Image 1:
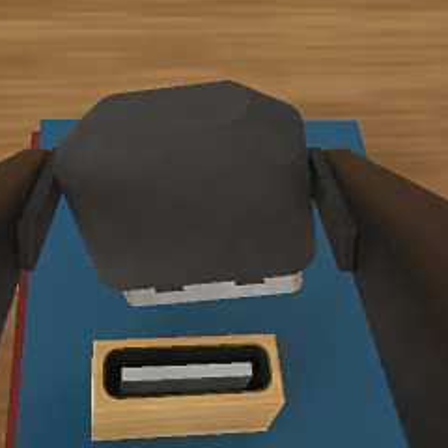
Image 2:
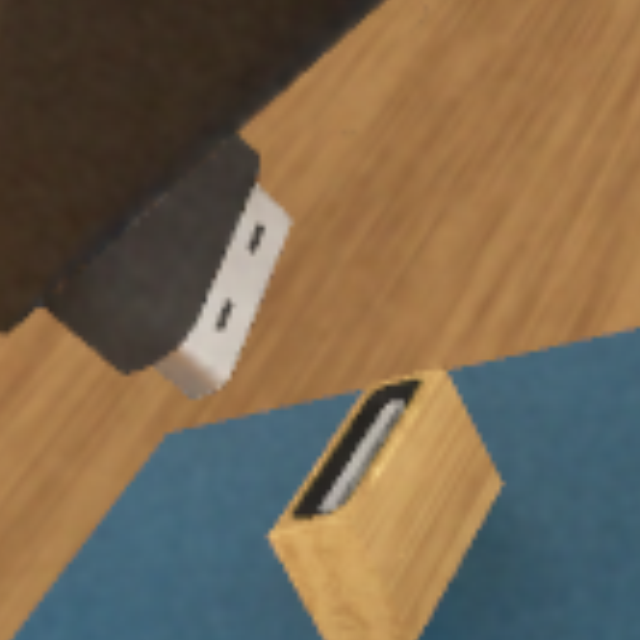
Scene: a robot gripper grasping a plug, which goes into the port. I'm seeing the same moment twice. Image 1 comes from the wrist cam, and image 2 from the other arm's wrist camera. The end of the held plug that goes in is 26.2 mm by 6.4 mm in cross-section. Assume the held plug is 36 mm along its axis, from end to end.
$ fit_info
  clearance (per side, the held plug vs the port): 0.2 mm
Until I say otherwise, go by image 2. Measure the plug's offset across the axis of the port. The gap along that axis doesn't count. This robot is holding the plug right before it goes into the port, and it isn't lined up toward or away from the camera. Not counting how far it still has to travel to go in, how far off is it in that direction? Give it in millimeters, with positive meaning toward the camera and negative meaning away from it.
-5.3 mm
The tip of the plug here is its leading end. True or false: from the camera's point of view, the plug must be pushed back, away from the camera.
False
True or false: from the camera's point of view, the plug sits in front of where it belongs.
False
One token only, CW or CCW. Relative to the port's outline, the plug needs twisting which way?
CCW
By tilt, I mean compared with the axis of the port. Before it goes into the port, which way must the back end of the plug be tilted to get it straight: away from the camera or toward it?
The back end must be tilted 6.0° away from the camera.
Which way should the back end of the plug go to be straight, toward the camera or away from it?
Away from the camera, by 6.0°.
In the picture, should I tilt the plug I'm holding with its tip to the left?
Yes
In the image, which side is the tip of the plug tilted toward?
Right
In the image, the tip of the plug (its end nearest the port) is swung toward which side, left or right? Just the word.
right
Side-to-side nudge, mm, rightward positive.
4.0 mm
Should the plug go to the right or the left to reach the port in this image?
The right
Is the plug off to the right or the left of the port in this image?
The left
